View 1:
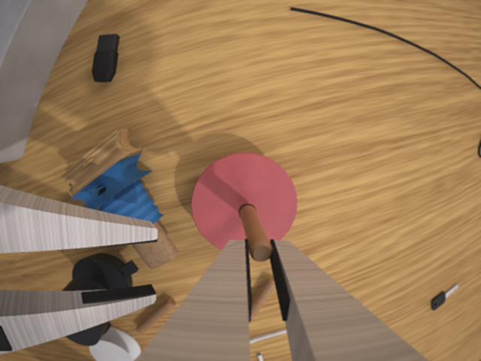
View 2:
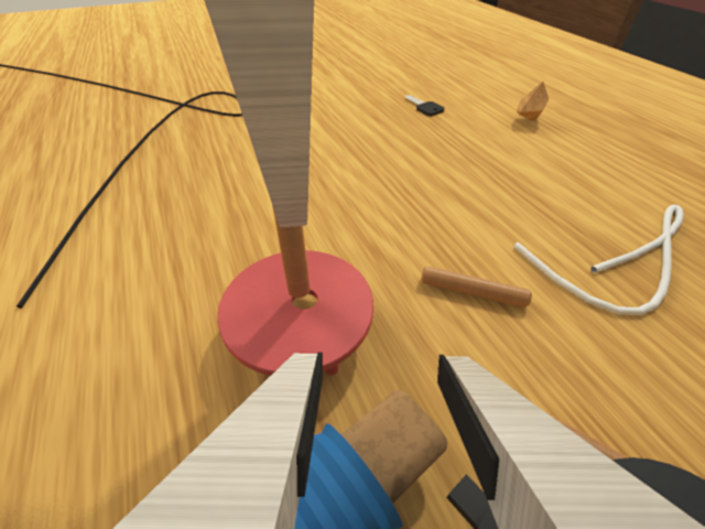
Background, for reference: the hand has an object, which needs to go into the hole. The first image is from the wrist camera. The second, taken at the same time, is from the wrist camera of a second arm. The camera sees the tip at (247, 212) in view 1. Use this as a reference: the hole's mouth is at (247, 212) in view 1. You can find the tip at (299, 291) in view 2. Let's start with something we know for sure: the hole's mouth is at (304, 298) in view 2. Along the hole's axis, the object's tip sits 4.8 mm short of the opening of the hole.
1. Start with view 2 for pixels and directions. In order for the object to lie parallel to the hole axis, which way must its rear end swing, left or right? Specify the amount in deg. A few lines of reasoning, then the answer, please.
Tip at (299, 291)
30 mm back along its center line: (290, 231)
If it were straight, that would be at (291, 234)
The difference has a component of 0.6 px left
At about 2.97 px/mm, that's 0.6 / 2.97 = 0.2 mm
Its rear end leans asin(0.2 / 30) = 0° that way
Final answer: 0 degrees
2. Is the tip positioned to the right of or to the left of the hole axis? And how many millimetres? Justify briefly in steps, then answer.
Tip at (299, 291), hole at (304, 298)
Gap along the axis ≈ 4.8 mm
Pushed straight in, it lands at (300, 299)
Its miss has a component of 4.2 px left
Scale that way ≈ 2.49 px/mm
Offset = 4.2 / 2.49 = 1.7 mm
Final answer: Left, 1.7 mm
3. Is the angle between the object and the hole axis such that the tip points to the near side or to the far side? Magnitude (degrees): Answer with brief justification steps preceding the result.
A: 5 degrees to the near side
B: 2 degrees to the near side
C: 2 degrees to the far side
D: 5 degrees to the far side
If it were straight, the object would be seen about 41° from end-on
It's seen about 43° from end-on
Its rear end leans 43 - 41 = 2° to the far side, so its tip points to the near side
Final answer: B
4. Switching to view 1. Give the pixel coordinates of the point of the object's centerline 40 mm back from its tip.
(258, 242)
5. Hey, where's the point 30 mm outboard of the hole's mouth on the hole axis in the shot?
(251, 232)
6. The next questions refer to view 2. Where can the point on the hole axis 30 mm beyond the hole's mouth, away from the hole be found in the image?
(297, 244)
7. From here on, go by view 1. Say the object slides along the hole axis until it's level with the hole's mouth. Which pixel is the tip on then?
(247, 209)
